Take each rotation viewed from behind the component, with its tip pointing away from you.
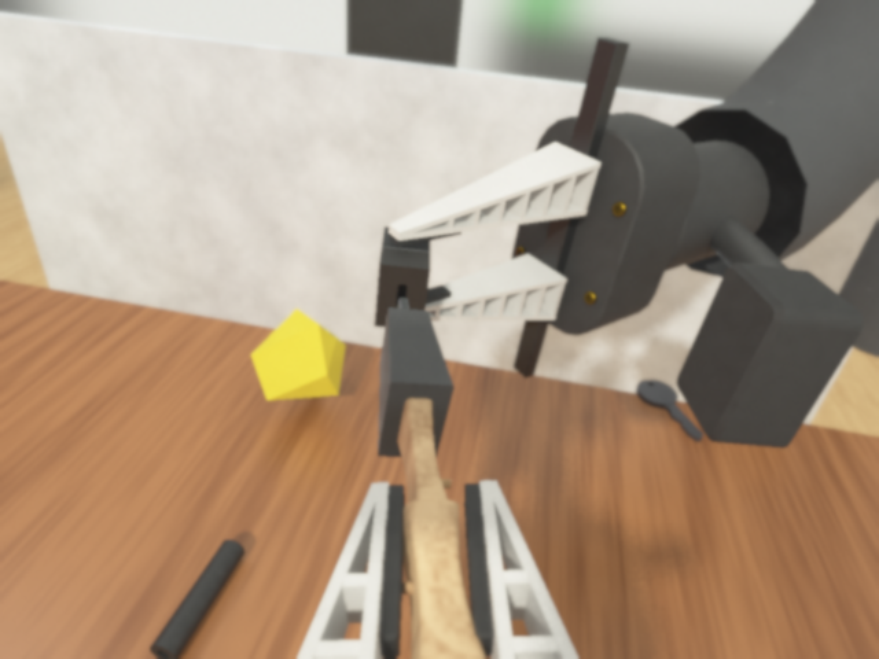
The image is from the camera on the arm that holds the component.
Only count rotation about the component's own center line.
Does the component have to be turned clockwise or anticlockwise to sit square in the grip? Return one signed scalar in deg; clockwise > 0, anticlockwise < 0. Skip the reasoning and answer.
-11
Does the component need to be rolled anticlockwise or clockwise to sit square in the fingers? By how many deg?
11° anticlockwise
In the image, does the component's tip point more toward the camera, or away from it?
Away
